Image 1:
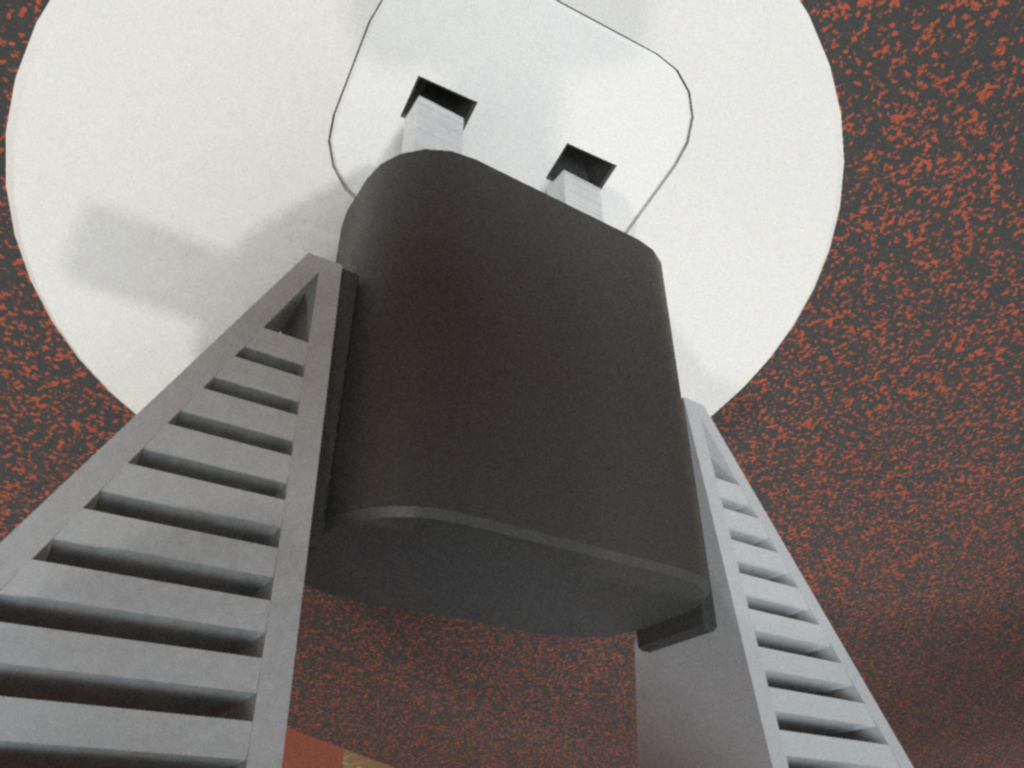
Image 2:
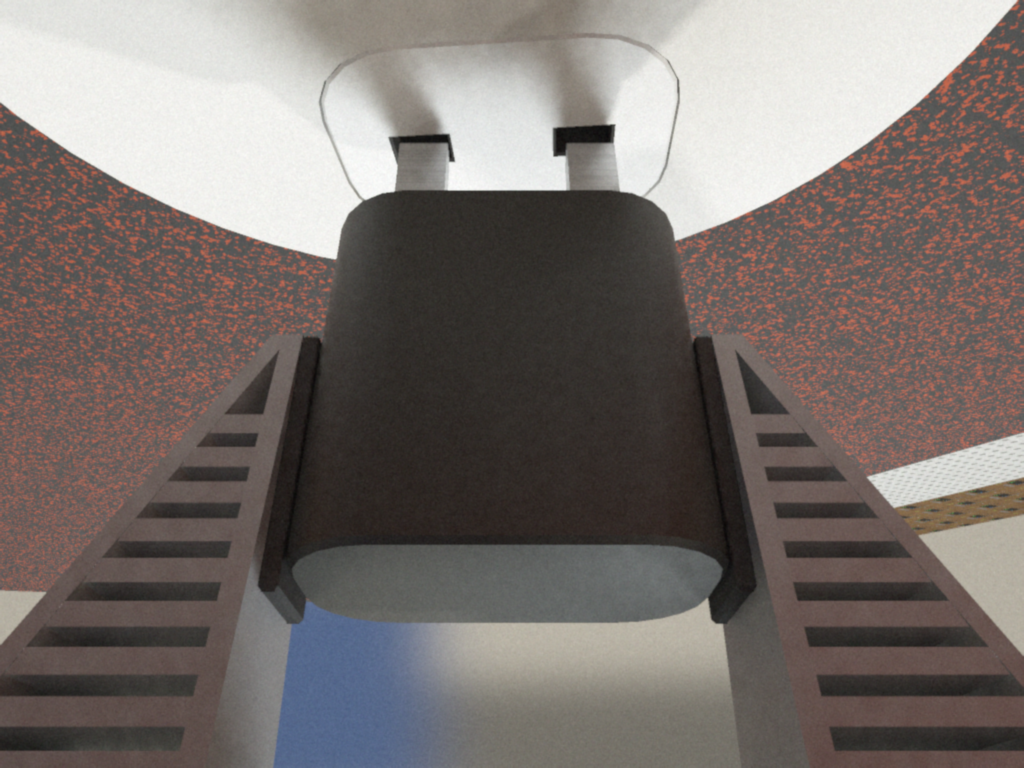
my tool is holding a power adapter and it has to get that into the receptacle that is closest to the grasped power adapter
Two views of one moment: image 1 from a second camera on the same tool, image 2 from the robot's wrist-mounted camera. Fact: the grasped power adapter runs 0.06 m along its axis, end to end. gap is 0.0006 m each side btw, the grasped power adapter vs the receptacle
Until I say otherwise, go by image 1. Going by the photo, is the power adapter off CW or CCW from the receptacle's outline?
It's off 4° CW.

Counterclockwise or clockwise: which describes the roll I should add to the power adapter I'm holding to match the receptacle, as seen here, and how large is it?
Counterclockwise, 4°.

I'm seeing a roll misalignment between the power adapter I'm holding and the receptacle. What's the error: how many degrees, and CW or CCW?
4° CW

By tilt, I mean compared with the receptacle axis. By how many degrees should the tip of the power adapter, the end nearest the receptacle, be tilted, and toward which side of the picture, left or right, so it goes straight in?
7° to the left

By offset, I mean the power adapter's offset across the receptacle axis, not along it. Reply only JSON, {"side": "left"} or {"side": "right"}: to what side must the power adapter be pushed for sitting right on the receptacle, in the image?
{"side": "right"}

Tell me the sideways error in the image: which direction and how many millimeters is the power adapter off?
Left, 1.0 mm

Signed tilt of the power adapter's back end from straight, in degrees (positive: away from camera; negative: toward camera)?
+9°

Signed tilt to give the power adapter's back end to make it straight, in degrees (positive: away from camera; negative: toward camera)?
-9°

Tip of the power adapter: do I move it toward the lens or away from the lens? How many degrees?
Away from the lens, 9°
